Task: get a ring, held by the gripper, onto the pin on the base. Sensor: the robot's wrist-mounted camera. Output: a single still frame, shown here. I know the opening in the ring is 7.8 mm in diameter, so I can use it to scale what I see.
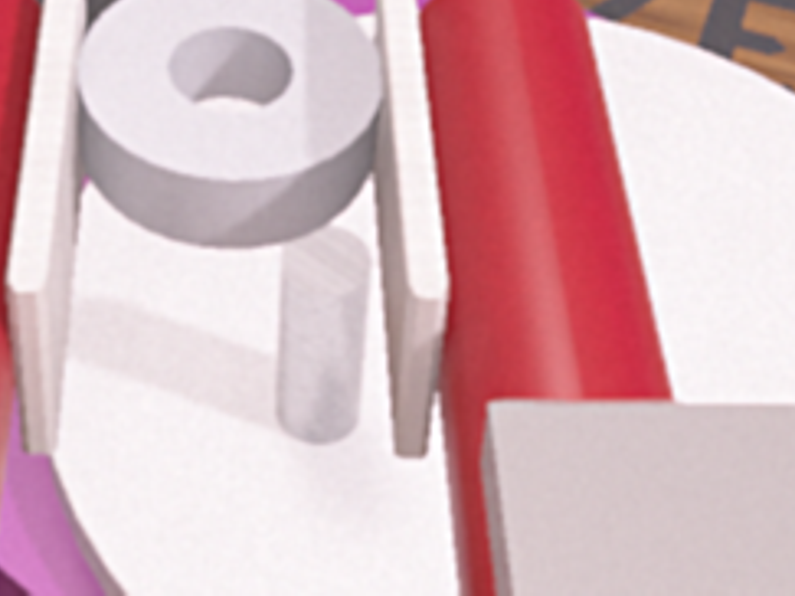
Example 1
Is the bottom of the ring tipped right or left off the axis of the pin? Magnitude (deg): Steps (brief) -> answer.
Bottom at (226,141)
10 mm back along its center line: (233,21)
If it were straight, that would be at (228,21)
The difference has a component of 4.9 px right
At about 16.53 px/mm, that's 4.9 / 16.53 = 0.3 mm
Its rear end leans asin(0.3 / 10) = 2° that way, so its bottom points left
Final answer: 2° left

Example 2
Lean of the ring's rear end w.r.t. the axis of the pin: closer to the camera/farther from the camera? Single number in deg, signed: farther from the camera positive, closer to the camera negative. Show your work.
If it were straight, the ring would be seen about 46° from end-on
It's seen about 45° from end-on
Its rear end leans 46 - 45 = 1° closer to the camera, so its bottom points farther from the camera
Final answer: -1

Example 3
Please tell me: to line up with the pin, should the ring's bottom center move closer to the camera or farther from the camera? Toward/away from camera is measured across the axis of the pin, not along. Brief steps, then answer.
Bottom at (226,141), pin at (326,259)
Gap along the axis ≈ 23.7 mm
Pushed straight on, it lands at (224,384)
Its miss has a component of 129.3 px closer to the camera
Scale that way ≈ 10.79 px/mm
Offset = 129.3 / 10.79 = 12.0 mm
Final answer: farther

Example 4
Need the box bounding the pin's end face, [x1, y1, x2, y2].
[279, 224, 372, 295]

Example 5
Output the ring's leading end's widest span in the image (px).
295

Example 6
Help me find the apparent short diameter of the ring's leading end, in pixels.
210

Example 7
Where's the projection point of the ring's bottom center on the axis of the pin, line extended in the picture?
(338,21)

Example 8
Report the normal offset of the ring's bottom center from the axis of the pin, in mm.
13.9
